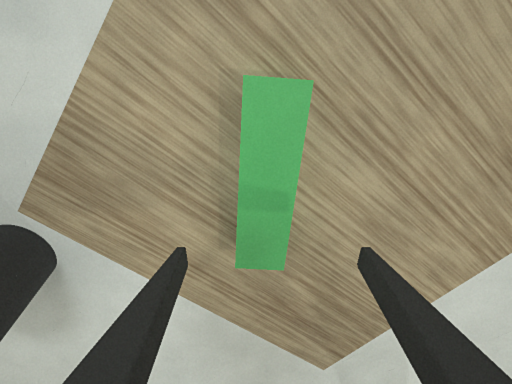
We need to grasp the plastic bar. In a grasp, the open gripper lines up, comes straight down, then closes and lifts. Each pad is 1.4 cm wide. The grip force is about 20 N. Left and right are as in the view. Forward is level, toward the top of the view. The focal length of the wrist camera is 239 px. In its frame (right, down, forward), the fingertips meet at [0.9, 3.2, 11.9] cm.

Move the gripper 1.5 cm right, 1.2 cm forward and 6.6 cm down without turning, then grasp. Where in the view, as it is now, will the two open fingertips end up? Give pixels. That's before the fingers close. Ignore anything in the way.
[227, 181] and [345, 182]

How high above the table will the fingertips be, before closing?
0.5 cm

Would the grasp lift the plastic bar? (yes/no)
yes

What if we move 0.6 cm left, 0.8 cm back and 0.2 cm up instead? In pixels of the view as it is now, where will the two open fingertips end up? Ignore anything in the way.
[176, 270] and [346, 270]

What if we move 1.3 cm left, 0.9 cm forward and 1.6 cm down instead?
[168, 223] and [327, 224]

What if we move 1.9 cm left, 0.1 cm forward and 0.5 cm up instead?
[144, 261] and [324, 261]

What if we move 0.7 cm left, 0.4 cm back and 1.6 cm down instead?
[181, 243] and [333, 243]
